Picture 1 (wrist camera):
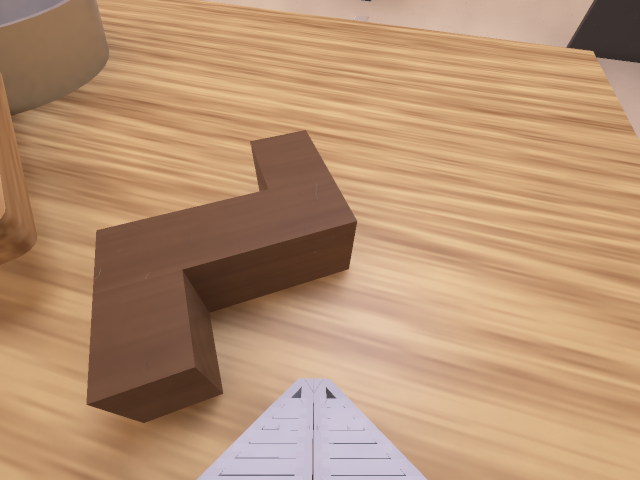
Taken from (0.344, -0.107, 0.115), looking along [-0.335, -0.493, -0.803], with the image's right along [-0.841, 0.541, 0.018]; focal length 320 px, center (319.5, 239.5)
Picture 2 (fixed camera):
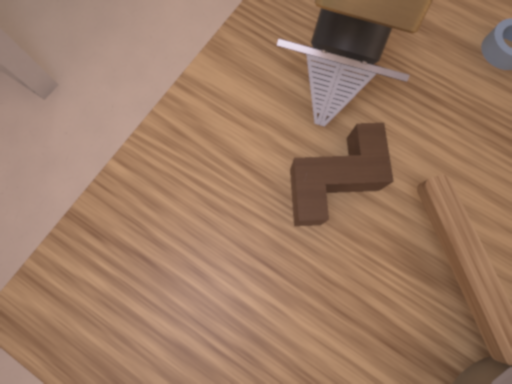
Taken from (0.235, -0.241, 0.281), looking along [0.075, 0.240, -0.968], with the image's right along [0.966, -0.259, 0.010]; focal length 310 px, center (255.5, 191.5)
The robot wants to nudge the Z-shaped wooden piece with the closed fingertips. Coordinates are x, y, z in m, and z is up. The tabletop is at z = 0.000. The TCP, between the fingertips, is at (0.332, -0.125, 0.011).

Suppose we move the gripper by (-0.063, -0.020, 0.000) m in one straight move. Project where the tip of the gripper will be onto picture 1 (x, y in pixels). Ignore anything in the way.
(422, 248)

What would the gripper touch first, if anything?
Nothing
